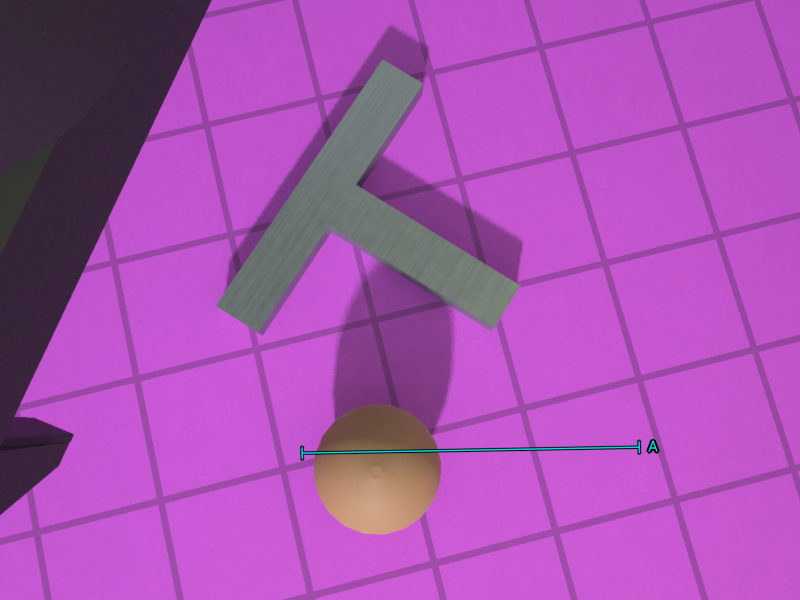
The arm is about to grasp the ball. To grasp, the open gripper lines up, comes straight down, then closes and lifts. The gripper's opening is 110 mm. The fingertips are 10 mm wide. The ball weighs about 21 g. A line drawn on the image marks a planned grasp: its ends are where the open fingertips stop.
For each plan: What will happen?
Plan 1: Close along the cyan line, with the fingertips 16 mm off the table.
It's held firmly, and lifts cleanly.
